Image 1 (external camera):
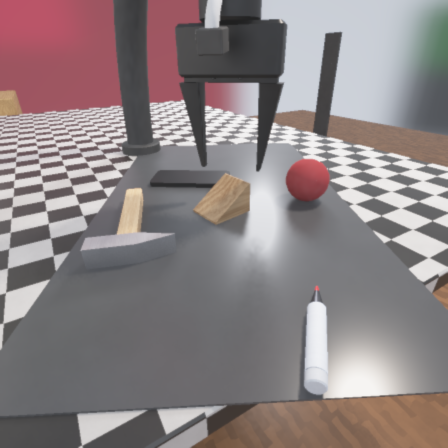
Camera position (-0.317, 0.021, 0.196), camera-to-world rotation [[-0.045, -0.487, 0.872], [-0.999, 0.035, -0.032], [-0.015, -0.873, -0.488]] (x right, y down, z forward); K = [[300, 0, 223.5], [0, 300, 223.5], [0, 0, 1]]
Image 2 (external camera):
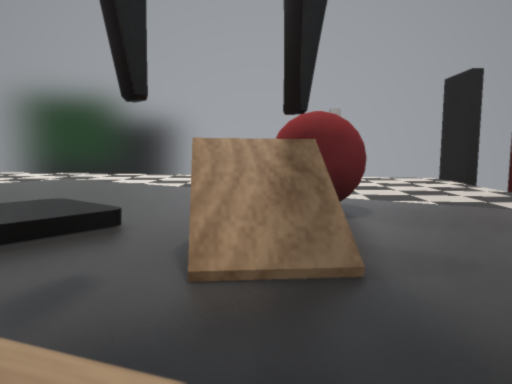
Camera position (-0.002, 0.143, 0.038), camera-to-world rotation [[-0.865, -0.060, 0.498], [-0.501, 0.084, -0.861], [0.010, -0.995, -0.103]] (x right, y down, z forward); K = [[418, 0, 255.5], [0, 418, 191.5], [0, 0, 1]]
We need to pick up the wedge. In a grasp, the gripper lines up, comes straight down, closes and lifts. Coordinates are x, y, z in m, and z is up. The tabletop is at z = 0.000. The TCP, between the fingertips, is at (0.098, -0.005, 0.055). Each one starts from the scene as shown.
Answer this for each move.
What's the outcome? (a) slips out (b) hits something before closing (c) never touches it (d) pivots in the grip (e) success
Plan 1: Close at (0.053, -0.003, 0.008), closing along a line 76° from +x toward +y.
b
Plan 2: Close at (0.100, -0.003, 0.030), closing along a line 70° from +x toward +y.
a
